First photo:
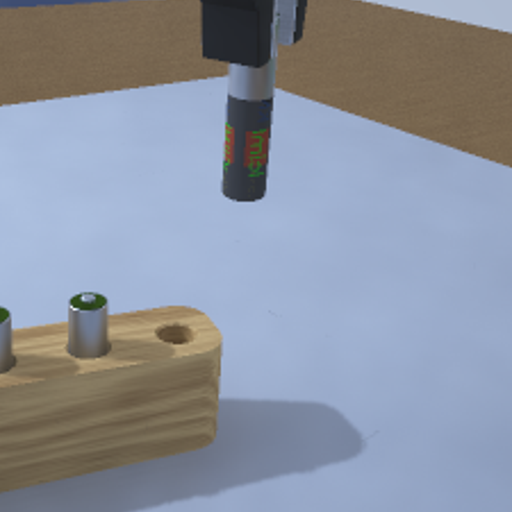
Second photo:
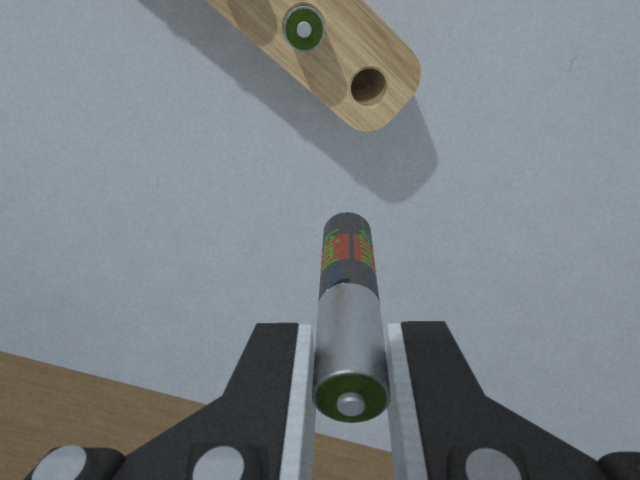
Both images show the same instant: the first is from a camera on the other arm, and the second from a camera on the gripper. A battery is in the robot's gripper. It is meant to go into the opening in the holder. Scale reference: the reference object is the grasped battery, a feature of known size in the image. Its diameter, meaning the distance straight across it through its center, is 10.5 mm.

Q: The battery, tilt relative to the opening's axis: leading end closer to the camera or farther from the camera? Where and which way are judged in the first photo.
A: farther

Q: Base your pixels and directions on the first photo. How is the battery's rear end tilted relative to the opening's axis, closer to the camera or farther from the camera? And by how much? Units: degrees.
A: closer, 5°

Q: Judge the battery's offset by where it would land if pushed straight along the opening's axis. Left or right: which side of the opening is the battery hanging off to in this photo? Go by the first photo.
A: right

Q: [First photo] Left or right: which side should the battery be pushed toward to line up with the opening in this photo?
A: left

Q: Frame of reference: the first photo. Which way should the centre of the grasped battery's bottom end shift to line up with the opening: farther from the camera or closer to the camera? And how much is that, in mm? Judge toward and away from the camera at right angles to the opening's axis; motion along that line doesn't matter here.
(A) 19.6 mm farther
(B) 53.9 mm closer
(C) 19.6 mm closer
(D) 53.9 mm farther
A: A

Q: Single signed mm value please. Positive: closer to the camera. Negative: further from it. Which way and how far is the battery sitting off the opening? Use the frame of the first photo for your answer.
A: 19.6
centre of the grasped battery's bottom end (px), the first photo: (243, 193)
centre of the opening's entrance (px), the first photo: (177, 332)
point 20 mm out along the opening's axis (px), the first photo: (179, 268)
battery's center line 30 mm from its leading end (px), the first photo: (252, 73)
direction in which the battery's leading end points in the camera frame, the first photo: [-0.06, 0.89, 0.46]
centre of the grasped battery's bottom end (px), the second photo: (347, 232)
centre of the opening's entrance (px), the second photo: (369, 88)
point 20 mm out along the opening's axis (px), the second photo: (379, 100)
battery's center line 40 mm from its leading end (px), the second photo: (350, 376)
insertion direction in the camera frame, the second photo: [-0.04, -0.48, 0.88]
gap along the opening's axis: 50.4 mm
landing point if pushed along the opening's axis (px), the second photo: (332, 160)
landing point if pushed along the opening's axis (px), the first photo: (231, 373)

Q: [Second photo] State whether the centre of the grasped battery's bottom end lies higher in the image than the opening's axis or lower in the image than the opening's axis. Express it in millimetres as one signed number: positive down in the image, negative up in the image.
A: 22.4

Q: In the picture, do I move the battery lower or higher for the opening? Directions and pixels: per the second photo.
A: Move it higher in the picture.
